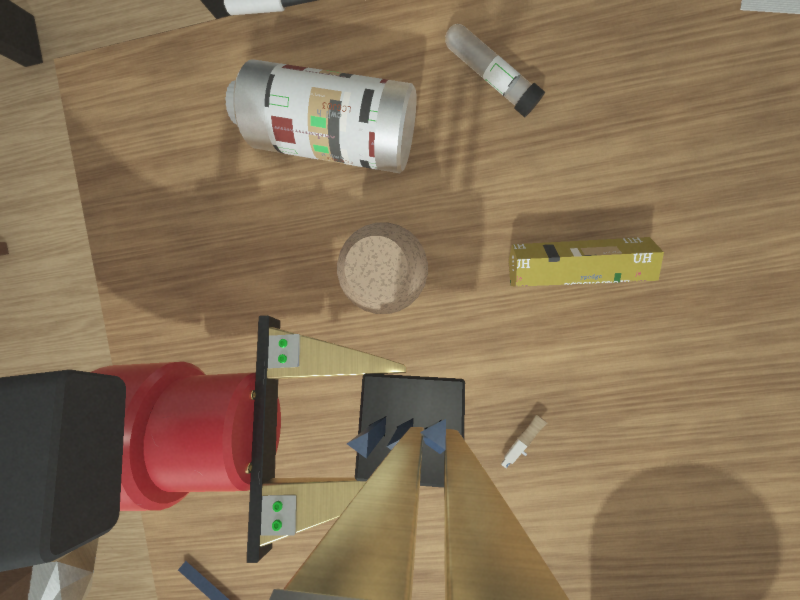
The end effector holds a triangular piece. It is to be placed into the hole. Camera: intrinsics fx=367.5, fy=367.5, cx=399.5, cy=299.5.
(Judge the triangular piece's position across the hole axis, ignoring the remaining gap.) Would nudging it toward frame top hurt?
No

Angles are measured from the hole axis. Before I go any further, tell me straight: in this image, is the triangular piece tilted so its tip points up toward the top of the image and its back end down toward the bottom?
No

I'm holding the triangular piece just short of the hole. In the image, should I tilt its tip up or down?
Up

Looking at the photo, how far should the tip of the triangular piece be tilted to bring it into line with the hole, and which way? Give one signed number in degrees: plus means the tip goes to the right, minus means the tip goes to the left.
-2°
